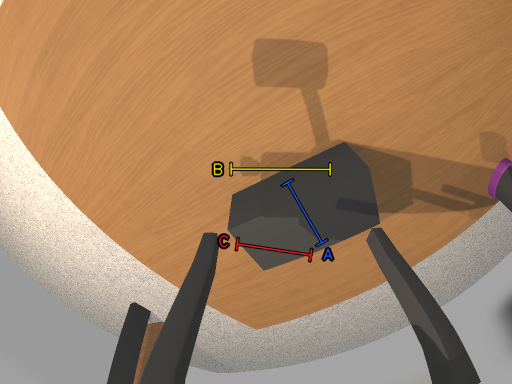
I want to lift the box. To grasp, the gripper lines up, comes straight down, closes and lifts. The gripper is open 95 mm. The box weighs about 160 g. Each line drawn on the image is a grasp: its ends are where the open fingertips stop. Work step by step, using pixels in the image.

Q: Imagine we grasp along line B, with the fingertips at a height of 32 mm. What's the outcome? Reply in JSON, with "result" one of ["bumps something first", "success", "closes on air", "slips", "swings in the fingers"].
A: Open fingertips: (231, 169) and (330, 169)
Way in: a finger hits the box at (349, 179).
Answer: {"result": "bumps something first"}
